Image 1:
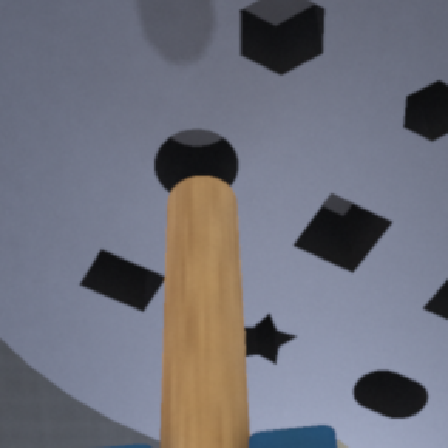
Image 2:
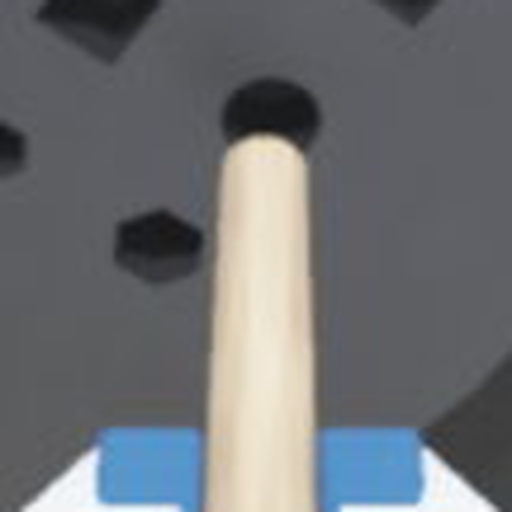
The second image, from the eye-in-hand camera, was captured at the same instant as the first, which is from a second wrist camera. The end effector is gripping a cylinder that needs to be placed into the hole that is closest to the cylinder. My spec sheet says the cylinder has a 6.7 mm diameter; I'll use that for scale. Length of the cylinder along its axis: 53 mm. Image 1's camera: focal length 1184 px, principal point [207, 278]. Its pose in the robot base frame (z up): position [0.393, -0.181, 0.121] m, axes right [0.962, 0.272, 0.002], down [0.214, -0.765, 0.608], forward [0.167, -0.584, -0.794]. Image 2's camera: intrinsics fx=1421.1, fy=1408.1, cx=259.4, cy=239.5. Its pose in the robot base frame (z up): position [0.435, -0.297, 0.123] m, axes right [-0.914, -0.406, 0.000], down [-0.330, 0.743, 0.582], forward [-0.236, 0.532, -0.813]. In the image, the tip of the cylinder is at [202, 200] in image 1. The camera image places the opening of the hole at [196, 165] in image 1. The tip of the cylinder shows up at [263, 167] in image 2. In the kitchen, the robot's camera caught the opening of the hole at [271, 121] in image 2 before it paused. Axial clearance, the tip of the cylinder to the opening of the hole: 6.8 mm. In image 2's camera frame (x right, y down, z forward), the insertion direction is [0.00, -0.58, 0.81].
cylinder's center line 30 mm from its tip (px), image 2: [261, 422]
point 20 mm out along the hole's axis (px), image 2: [272, 261]
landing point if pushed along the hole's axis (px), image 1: [202, 162]
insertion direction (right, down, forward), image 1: [0.00, -0.61, 0.79]

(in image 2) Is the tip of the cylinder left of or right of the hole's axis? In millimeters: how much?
left, 0.6 mm

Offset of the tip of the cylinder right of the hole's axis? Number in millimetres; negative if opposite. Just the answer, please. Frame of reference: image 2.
-0.6

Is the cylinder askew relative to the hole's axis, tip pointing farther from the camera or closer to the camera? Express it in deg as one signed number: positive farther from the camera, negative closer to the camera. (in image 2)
0

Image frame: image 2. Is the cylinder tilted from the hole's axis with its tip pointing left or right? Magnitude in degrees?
0°

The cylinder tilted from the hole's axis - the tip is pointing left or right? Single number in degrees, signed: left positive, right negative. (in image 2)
0
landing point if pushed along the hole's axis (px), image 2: [263, 124]
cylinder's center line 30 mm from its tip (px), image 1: [204, 422]
